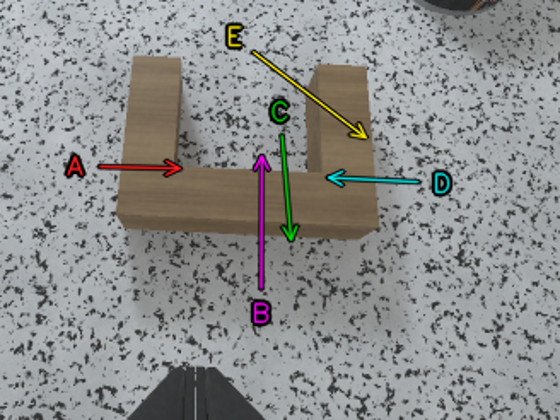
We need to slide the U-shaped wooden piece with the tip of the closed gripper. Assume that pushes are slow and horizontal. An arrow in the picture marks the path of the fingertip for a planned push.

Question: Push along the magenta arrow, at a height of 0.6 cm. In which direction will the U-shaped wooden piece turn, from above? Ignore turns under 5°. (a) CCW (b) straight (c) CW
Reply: a
